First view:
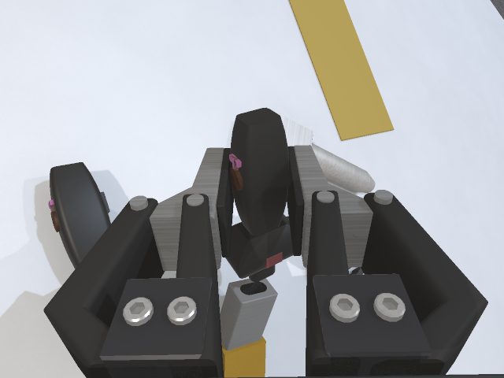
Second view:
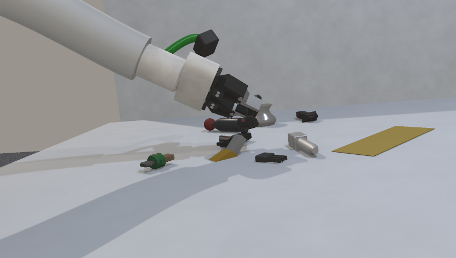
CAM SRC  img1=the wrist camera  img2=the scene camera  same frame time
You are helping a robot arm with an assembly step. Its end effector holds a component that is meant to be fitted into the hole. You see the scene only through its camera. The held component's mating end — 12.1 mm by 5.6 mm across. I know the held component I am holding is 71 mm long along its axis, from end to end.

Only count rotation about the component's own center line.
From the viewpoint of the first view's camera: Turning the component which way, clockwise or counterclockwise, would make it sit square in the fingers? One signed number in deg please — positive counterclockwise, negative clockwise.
-30.0
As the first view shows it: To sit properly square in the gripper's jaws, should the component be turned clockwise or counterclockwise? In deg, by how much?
Clockwise, 30.0°
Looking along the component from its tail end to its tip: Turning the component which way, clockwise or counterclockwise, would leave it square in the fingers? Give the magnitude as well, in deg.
Clockwise, 30.0°
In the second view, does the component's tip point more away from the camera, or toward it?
Toward
